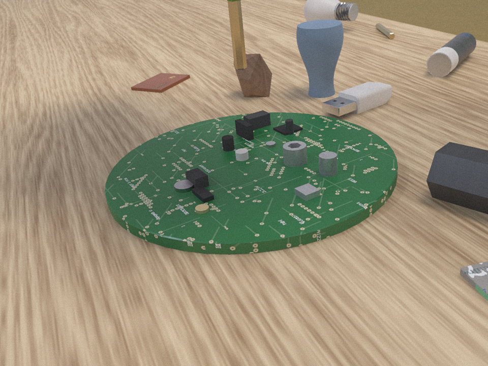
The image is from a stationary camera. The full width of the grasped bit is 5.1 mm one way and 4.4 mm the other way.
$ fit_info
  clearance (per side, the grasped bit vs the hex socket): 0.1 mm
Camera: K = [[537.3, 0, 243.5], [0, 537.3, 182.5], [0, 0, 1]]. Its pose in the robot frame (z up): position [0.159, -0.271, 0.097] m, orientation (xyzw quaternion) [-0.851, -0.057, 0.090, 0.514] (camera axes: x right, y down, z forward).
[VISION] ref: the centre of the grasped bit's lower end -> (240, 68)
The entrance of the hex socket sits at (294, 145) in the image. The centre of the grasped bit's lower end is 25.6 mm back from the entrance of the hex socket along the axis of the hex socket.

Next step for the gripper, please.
Turn the grasped bit 2° anticlockwise, as seen from its top. Shift the grasped bit 0.0191 m to the right and 0.0259 m nearer to the camera. Then push it straight in.
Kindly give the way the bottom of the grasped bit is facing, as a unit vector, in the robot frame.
[0.00, 0.00, -1.00]
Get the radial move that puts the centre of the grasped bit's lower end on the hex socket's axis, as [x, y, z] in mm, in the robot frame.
[23.4, -22.1, 0.0]
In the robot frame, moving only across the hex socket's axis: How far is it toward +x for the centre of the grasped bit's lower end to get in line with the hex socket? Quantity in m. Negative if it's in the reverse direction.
0.0234
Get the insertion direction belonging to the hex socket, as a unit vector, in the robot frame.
[0.00, 0.00, -1.00]
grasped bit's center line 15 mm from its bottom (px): (237, 31)
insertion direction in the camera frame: [0.10, 0.89, 0.46]
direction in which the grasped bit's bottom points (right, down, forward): [0.10, 0.89, 0.46]
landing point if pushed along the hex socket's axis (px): (246, 125)
